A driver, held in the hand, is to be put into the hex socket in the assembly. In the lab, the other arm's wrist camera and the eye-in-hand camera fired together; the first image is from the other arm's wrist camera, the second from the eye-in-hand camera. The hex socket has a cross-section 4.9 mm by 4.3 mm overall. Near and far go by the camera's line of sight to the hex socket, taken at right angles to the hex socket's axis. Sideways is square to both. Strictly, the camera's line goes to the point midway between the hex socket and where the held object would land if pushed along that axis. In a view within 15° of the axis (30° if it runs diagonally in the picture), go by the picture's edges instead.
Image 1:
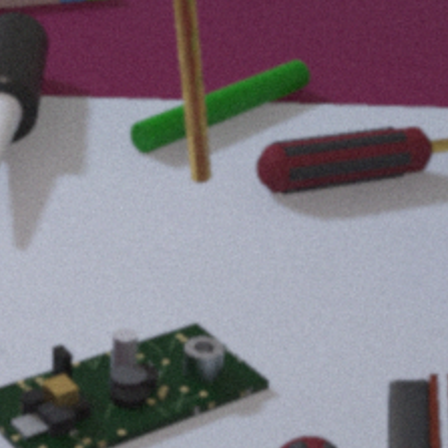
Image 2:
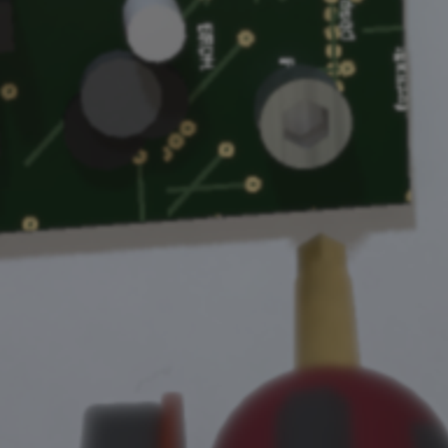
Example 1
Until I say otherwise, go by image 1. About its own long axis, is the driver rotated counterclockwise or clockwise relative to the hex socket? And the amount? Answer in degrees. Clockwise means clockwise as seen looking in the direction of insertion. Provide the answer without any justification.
0.0 degrees
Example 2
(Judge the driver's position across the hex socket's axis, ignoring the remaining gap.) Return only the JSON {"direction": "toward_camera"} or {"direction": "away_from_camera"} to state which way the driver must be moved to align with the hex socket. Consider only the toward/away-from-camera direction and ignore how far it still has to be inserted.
{"direction": "away_from_camera"}
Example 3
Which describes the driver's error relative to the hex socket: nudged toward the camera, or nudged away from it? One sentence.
It's nudged toward the camera.
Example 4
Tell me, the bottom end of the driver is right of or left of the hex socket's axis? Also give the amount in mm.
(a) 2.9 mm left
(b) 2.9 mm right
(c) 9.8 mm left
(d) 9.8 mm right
a
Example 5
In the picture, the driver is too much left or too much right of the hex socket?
Too much left
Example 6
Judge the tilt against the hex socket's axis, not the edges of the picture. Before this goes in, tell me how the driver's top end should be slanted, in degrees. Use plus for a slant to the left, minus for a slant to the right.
-8.5°
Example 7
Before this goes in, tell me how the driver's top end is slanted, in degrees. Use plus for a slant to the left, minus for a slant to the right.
+8.5°
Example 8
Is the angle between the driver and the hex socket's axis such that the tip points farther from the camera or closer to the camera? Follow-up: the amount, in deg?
closer, 0.8 degrees
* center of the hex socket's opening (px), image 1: (204, 347)
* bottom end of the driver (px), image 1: (201, 179)
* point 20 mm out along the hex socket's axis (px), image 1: (210, 264)
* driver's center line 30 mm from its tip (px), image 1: (188, 37)
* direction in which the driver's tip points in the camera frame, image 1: [0.04, 0.93, 0.38]
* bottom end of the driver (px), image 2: (322, 259)
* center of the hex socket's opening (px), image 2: (305, 123)
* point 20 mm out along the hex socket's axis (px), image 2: (334, 183)
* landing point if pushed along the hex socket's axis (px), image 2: (266, 127)
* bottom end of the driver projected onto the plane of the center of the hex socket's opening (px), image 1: (189, 352)
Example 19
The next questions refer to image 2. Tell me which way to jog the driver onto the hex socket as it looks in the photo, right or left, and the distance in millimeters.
Right, 3.4 millimeters
